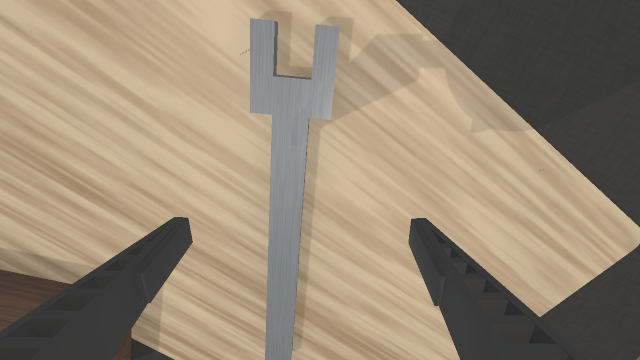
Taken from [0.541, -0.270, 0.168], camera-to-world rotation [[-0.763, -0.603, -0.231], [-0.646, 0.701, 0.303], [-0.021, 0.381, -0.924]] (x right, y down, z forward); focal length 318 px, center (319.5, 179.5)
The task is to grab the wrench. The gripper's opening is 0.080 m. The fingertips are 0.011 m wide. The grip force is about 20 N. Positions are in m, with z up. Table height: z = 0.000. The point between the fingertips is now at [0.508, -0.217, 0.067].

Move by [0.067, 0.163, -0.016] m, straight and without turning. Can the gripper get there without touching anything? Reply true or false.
true

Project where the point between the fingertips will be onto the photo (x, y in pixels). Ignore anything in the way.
[5, 345]

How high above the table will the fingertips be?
0.051 m

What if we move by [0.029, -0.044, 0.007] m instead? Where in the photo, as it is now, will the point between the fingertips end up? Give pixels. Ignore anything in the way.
[315, 85]

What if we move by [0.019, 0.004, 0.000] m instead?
[249, 207]

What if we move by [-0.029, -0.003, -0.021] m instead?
[357, 237]

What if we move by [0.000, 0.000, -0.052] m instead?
[307, 177]
